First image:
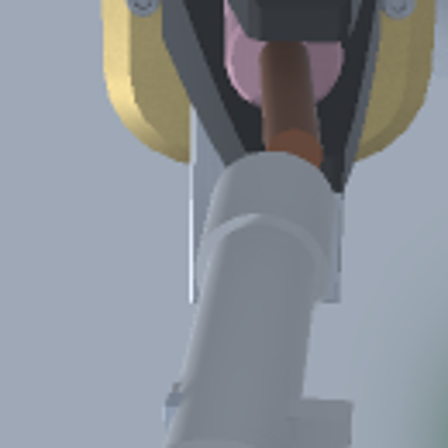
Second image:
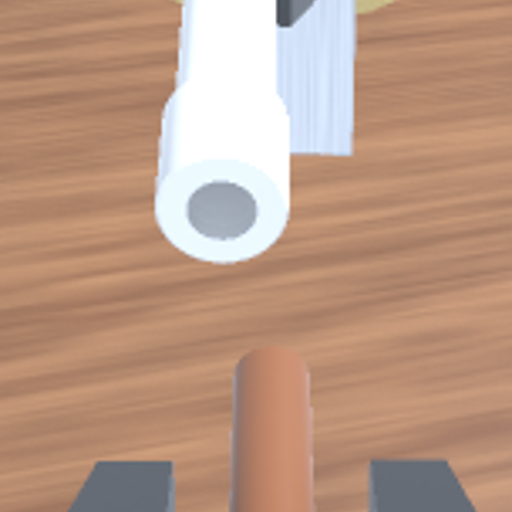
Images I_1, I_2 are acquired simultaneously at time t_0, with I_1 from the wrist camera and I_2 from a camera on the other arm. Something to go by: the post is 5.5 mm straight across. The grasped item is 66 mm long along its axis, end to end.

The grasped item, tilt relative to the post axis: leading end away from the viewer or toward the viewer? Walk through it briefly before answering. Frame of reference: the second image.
Leading end at (221, 211)
30 mm back along its center line: (228, 24)
If it were straight, that would be at (228, 55)
The difference has a component of 31.8 px toward the viewer
At about 9.85 px/mm, that's 31.8 / 9.85 = 3.2 mm
Its rear end leans asin(3.2 / 30) = 6° that way, so its leading end points away from the viewer
Final answer: Away
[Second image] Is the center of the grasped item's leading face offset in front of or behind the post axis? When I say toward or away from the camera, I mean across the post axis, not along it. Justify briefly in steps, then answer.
The second image: leading end at (221, 211), post at (271, 378)
The first image: leading end at (273, 207), post at (293, 156)
Let g be the gap along the axis, d the offset away from the second image's camera, and s the offset to the right in the second image
s ≈ -4.0 mm
In the second image it looks 13.4 mm out along the axis: 0.57 g - 0.82 d - 0.02 s = 13.4
In the first image it looks -2.2 mm across the axis (right is positive): 1.0 d - 0.09 s = -2.2
Solving: g = 19.7 mm, d = -2.6 mm
Final answer: In front
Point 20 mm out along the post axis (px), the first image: (303, 248)
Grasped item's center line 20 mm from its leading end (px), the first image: (253, 318)
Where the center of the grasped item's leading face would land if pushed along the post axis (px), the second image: (216, 347)
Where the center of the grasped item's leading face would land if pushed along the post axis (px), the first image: (267, 118)
